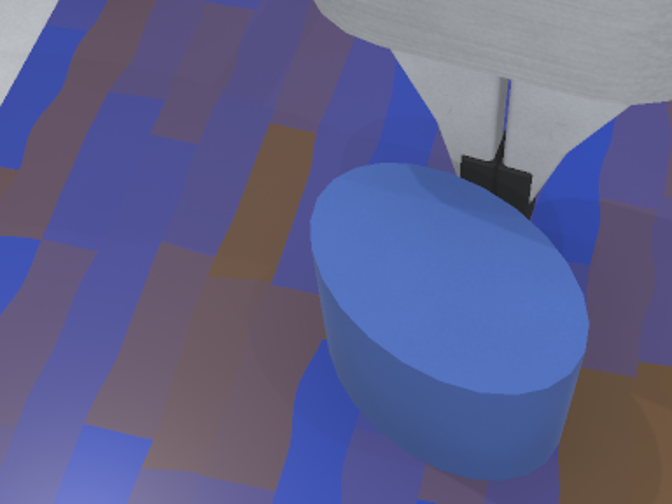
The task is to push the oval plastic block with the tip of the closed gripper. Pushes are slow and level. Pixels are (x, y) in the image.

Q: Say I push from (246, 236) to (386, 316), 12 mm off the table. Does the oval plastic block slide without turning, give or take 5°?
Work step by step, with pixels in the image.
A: In the image, it goes mostly right.
The center of mass is at (443, 325). Projected to the push's height, it's at (442, 346).
The push's line passes through the center of mass.
Pushing right, through the center of mass, slides it with almost no turn.
Answer: Yes
